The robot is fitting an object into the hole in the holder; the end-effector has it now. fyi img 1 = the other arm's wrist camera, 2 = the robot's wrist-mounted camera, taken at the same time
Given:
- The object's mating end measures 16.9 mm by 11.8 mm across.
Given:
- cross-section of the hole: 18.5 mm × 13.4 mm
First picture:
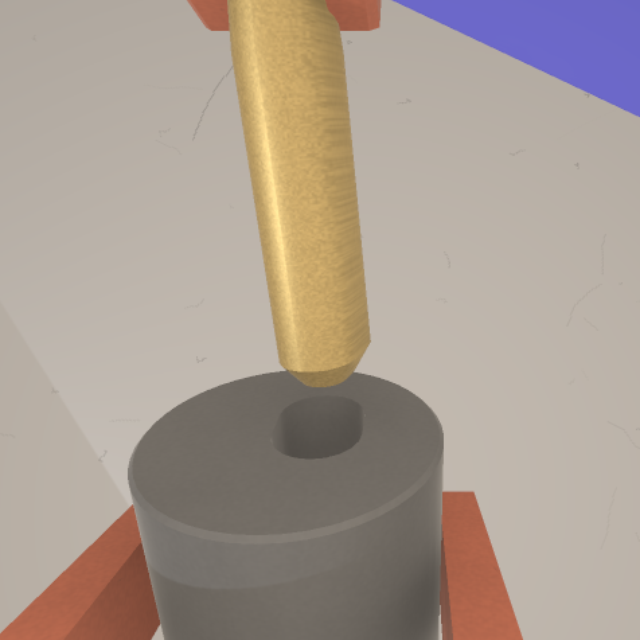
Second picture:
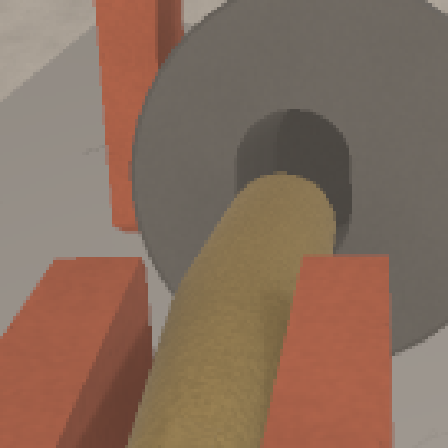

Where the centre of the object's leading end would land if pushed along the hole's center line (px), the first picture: (331, 407)
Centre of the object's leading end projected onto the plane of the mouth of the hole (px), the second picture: (283, 236)
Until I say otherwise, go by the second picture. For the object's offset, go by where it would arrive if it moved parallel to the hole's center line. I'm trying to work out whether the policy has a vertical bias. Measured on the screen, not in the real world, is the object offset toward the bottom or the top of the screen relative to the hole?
Bottom
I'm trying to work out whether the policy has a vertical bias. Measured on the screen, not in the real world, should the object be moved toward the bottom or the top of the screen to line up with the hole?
Top
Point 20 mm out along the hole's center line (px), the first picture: (311, 299)
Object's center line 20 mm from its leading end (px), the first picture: (313, 247)
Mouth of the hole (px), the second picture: (293, 190)
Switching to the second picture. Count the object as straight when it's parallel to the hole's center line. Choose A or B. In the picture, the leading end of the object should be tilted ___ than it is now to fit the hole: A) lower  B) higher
A
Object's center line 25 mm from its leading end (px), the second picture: (257, 295)
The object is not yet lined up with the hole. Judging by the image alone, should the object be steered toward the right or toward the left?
Toward the right
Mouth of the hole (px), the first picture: (319, 424)
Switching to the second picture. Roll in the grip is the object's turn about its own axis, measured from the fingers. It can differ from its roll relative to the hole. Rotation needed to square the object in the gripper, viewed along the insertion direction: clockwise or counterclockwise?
Counterclockwise
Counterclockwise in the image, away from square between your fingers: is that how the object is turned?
No
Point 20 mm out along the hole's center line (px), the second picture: (268, 212)
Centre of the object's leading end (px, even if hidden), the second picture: (276, 244)
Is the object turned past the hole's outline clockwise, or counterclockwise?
clockwise
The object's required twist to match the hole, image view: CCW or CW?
CCW
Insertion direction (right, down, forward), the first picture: [0.00, 0.92, 0.38]
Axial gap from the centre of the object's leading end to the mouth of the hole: 6.0 mm
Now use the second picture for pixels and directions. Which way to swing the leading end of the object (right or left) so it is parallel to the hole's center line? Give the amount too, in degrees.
Right, 4°
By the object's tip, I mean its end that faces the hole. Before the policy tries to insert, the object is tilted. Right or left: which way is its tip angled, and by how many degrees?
Left, 4 degrees
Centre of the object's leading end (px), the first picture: (329, 373)
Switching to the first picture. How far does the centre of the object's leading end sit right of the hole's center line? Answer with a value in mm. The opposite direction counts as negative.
2.0
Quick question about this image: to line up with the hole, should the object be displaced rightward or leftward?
It should be displaced leftward.
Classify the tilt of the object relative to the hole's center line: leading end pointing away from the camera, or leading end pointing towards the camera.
Towards
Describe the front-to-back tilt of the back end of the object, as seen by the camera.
Leaning away from the camera
